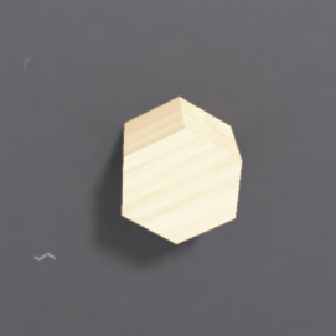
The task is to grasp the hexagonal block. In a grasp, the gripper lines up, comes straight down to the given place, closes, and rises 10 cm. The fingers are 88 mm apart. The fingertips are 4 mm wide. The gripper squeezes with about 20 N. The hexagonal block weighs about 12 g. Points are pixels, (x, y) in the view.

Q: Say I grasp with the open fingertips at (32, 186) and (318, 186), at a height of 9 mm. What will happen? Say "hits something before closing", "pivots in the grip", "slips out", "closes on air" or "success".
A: success
